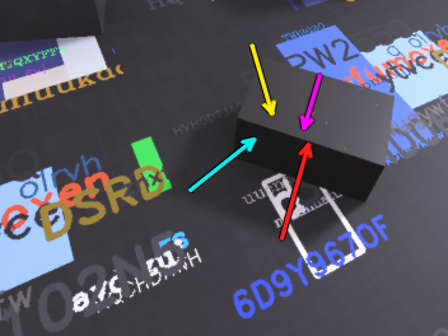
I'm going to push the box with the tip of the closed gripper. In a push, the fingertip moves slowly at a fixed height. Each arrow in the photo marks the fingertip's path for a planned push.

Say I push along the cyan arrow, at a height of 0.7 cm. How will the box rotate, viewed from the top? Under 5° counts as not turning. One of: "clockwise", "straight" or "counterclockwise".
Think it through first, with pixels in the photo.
The push goes from (190, 190) to (253, 139).
In the photo, it goes mostly right.
The center of mass is at (312, 127). Projected to the push's height, it's at (308, 140).
The push's line passes above the center of mass.
Pushing right, above the center of mass, turns it clockwise.
Answer: clockwise
